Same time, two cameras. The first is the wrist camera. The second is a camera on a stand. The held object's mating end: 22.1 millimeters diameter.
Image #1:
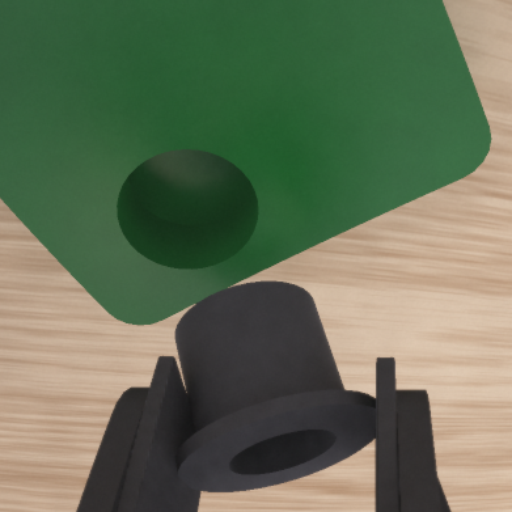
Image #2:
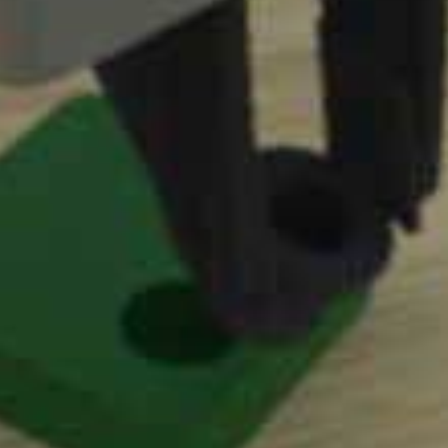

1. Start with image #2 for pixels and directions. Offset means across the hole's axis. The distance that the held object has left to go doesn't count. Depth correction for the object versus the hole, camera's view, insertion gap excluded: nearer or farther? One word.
farther

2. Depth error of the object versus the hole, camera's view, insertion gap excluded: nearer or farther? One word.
nearer

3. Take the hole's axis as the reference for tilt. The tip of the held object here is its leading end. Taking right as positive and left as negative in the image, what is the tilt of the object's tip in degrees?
-17.6°

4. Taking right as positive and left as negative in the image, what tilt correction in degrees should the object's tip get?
17.6°

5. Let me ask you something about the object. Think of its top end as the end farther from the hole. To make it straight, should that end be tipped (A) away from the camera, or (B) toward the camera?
A

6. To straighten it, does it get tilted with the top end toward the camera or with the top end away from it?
Top away

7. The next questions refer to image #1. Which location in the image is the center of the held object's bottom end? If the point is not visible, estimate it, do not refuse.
(245, 324)

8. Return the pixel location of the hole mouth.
(187, 213)

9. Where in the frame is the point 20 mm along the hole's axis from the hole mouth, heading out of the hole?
(181, 296)

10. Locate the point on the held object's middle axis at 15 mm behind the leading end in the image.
(270, 412)

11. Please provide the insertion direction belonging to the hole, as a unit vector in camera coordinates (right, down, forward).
[-0.18, -0.69, 0.70]

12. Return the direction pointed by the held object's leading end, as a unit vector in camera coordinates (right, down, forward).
[-0.32, -0.84, 0.44]

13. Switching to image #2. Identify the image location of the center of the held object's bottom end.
(263, 293)

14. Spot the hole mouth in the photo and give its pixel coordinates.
(182, 322)

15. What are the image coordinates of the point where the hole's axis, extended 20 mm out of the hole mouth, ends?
(187, 234)

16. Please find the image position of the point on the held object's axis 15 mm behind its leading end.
(296, 239)

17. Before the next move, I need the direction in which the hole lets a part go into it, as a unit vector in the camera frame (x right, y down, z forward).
[-0.06, 0.79, 0.61]

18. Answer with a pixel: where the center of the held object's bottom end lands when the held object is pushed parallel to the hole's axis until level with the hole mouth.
(258, 350)

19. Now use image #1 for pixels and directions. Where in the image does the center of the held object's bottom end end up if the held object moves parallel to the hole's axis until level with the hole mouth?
(243, 270)
